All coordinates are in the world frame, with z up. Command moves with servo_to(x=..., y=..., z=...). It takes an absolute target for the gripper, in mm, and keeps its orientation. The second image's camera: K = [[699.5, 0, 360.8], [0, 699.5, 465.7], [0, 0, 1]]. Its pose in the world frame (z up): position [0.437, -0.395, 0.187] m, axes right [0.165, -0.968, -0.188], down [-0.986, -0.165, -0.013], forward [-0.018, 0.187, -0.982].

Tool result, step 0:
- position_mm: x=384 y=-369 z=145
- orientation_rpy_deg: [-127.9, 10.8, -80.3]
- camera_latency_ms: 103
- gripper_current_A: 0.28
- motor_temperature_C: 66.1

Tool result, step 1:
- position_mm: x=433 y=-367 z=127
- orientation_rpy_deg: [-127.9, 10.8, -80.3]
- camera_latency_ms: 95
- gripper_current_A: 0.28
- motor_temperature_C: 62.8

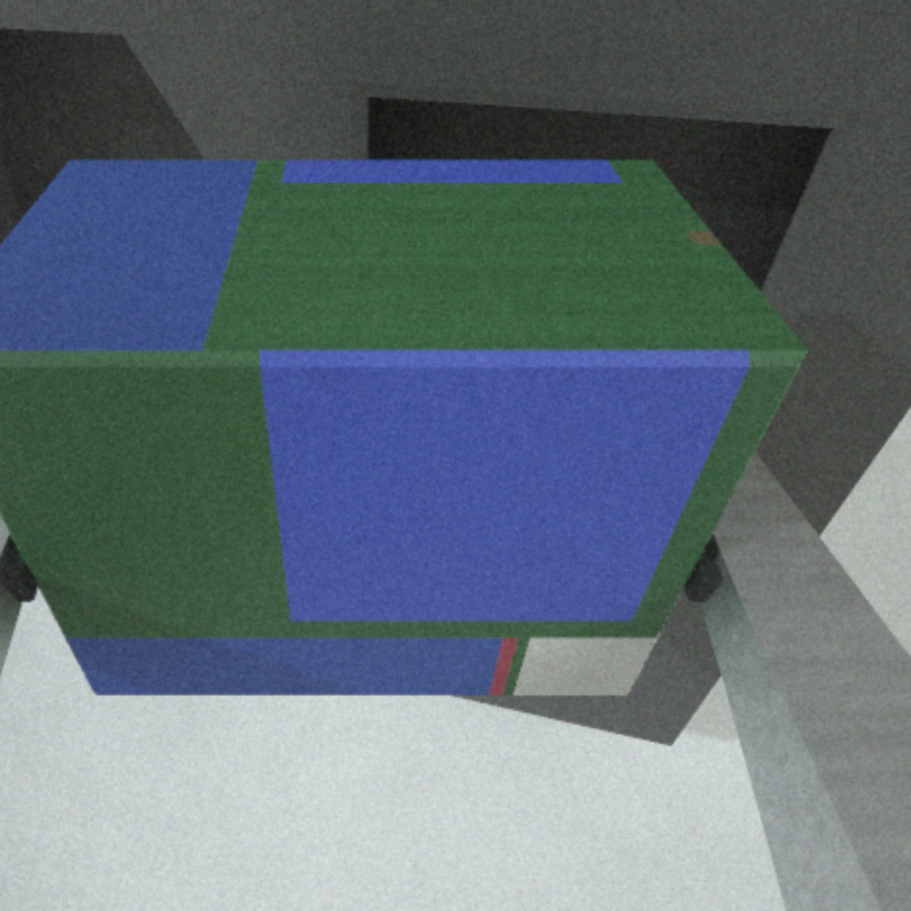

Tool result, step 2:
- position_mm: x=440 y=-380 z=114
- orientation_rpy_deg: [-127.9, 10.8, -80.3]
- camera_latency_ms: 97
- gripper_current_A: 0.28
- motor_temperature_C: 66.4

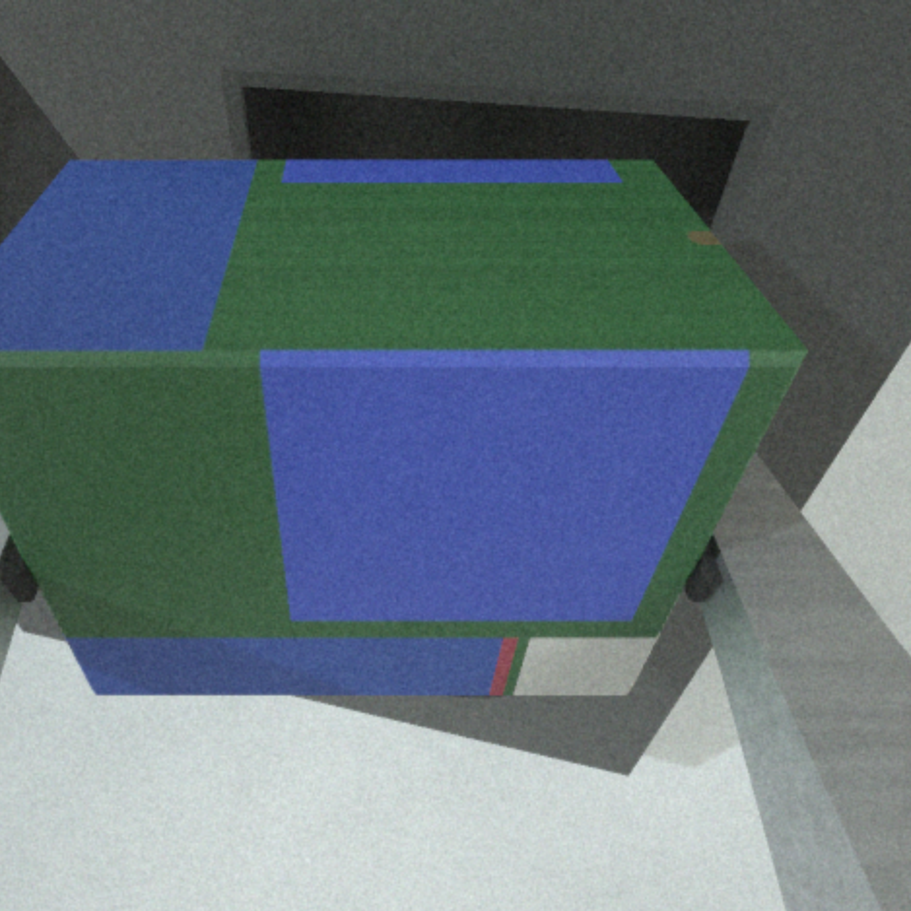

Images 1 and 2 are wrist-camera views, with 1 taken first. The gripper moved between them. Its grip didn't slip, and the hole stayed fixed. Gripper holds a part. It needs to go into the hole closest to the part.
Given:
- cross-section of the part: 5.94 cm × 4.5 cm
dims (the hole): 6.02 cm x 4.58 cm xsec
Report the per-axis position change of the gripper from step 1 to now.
x=7 y=-13 z=-13

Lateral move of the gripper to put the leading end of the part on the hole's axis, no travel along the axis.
servo_to(x=440, y=-390, z=114)
